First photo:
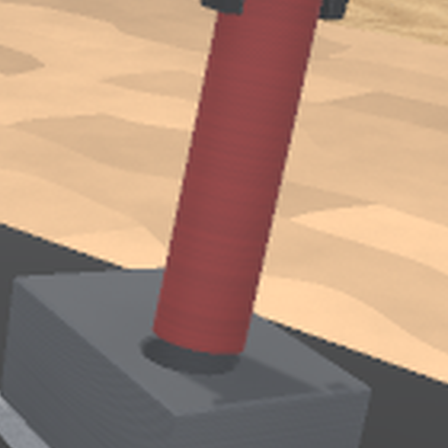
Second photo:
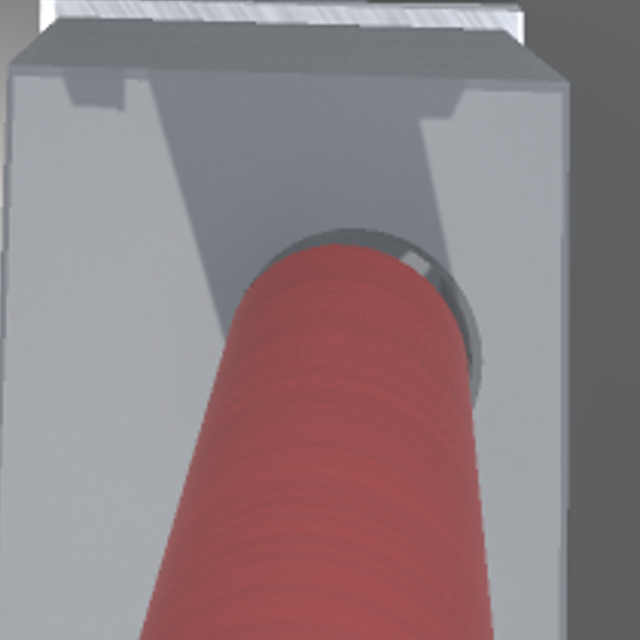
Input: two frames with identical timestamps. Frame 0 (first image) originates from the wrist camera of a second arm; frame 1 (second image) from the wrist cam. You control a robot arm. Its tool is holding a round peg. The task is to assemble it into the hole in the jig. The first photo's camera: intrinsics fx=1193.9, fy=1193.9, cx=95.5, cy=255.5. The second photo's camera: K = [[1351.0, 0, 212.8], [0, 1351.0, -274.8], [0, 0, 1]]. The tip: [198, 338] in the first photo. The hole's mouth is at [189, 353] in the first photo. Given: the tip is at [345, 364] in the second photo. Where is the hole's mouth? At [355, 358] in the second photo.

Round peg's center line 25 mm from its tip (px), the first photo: [220, 235]
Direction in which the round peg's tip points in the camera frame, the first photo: [-0.19, 0.96, 0.20]
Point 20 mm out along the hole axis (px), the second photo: [373, 455]
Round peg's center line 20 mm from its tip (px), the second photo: [334, 486]
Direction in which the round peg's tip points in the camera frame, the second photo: [0.14, 0.00, 0.99]
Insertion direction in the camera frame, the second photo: [0.03, 0.08, 1.00]
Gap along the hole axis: 4.1 mm
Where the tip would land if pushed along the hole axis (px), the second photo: [342, 347]
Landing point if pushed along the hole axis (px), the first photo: [195, 354]

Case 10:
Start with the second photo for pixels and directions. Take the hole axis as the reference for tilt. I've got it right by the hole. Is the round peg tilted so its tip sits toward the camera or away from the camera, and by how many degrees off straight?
Tip toward the camera, 3°

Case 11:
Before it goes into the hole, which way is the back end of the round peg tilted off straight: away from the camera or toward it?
The back end is tilted 3° away from the camera.

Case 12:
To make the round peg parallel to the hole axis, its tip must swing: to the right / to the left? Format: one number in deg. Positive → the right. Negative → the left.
-7

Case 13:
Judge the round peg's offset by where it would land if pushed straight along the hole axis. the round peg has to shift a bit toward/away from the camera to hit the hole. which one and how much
away, 1.2 mm

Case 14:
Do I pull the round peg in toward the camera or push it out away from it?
Push it out away from the camera, 1.2 mm.

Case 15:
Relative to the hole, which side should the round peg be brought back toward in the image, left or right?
Right

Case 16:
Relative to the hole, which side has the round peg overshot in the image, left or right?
Left
